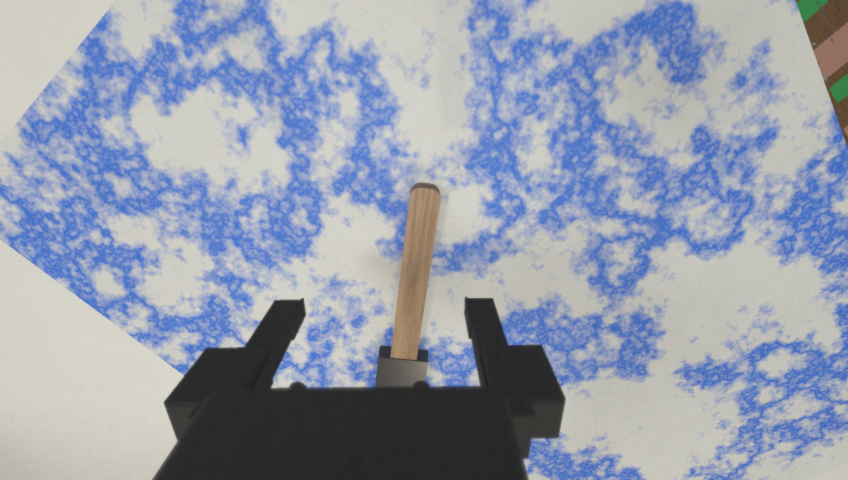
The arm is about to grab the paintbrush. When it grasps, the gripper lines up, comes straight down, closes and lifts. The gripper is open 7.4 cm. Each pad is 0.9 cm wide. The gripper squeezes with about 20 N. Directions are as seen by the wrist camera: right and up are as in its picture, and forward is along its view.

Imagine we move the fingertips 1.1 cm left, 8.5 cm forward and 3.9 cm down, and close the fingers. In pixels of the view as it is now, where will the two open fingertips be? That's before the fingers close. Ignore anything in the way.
(328, 342) and (435, 341)

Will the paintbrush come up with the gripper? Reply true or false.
true

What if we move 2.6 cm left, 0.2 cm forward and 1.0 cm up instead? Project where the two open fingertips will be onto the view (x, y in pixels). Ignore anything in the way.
(250, 284) and (408, 283)

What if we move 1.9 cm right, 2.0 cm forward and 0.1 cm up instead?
(353, 296) and (496, 295)

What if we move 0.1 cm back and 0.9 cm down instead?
(304, 326) and (464, 324)

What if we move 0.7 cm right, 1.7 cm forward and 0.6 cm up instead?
(329, 288) and (474, 286)
